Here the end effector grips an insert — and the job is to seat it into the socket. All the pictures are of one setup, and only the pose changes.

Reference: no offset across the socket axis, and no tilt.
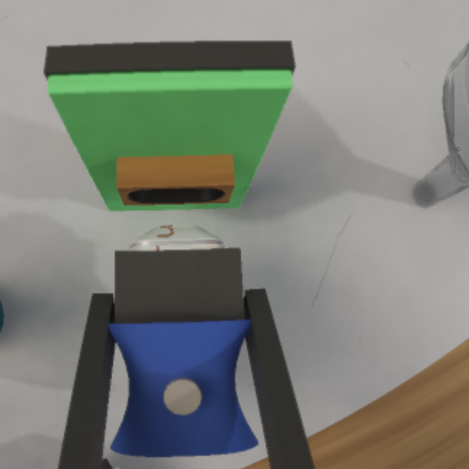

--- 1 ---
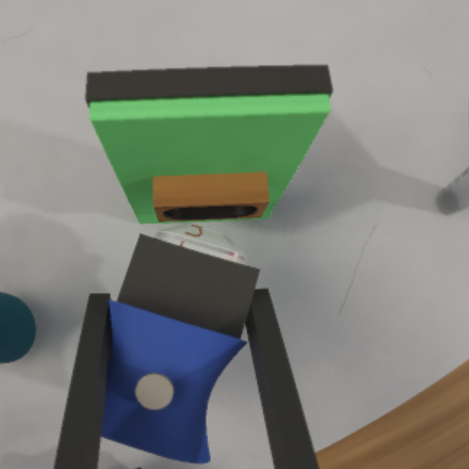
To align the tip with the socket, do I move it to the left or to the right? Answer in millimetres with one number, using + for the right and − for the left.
+1.2
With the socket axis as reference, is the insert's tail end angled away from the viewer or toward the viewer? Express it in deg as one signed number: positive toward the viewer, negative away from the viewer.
+2
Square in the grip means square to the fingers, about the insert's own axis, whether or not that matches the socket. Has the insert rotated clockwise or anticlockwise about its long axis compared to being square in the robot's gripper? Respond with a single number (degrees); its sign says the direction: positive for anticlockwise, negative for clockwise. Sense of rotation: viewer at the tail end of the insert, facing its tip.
0
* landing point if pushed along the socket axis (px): (205, 210)

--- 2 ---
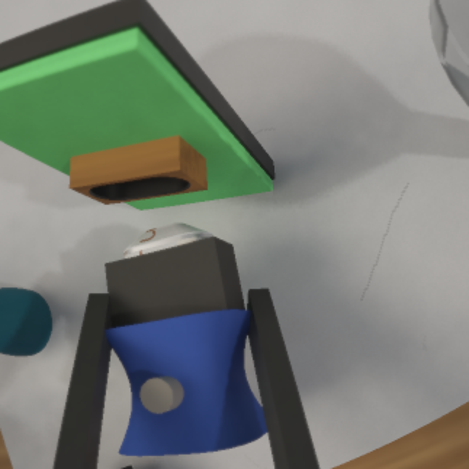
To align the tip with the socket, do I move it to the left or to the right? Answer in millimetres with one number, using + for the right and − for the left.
-5.8
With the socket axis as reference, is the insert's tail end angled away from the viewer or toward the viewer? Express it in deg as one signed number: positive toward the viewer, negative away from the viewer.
+4
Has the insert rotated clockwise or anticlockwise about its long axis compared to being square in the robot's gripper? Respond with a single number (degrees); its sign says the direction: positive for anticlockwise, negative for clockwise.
+25
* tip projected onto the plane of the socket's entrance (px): (164, 202)

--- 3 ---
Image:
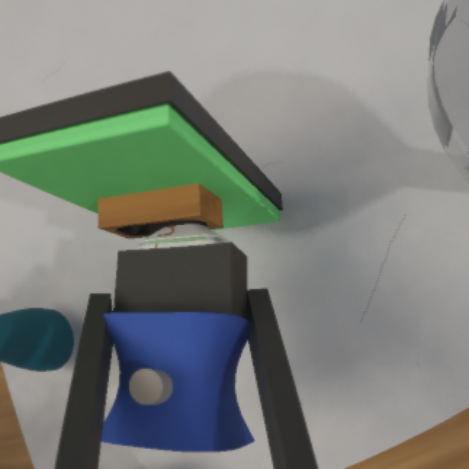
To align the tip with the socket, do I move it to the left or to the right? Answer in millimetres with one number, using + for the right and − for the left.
-5.4
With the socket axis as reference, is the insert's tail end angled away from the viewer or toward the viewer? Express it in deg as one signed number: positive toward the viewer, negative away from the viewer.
+6
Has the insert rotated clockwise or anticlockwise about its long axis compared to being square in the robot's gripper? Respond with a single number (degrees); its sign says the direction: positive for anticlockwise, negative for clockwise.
+22
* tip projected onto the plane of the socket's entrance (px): (183, 226)

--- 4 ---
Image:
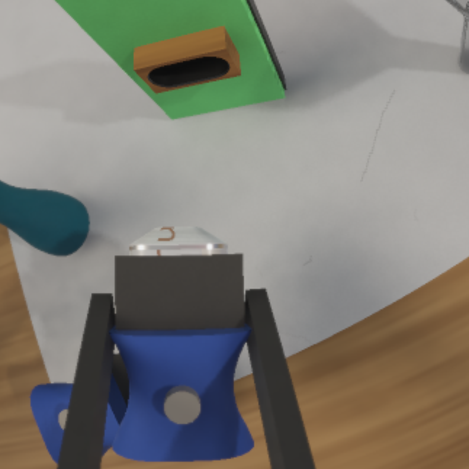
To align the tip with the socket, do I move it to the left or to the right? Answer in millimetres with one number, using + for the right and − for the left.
+3.8
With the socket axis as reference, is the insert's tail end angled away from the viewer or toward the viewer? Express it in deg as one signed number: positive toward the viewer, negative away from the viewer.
-8
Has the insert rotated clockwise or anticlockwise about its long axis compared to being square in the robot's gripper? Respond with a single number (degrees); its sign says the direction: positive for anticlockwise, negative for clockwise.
0
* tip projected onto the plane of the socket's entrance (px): (173, 58)

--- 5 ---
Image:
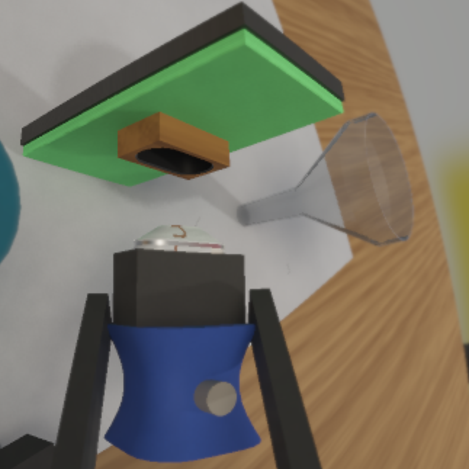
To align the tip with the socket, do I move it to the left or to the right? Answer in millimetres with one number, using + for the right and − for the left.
-0.5
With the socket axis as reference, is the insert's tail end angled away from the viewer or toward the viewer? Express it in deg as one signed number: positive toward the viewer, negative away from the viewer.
-3
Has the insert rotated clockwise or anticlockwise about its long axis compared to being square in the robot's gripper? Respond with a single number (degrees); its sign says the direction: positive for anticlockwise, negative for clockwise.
-30
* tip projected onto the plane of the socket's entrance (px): (177, 152)

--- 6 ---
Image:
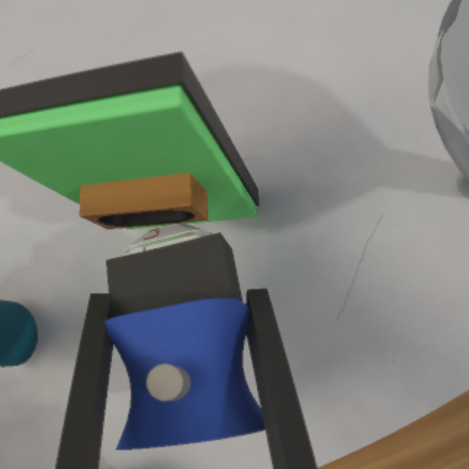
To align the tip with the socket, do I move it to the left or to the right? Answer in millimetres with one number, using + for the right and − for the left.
-5.1
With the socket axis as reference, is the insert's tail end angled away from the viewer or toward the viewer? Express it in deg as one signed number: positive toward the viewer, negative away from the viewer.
+11
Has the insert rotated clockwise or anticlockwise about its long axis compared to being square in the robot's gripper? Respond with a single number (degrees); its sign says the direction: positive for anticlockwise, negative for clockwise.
+18
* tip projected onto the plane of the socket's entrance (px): (166, 222)

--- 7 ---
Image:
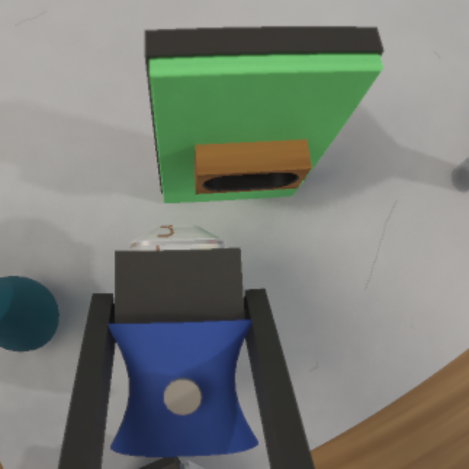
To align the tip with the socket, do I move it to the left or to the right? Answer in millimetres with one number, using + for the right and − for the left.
+18.3
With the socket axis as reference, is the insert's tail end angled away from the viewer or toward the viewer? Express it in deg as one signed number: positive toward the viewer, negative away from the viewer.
0
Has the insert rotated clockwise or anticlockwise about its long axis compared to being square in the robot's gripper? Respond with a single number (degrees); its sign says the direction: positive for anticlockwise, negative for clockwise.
0
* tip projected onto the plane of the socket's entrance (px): (174, 186)
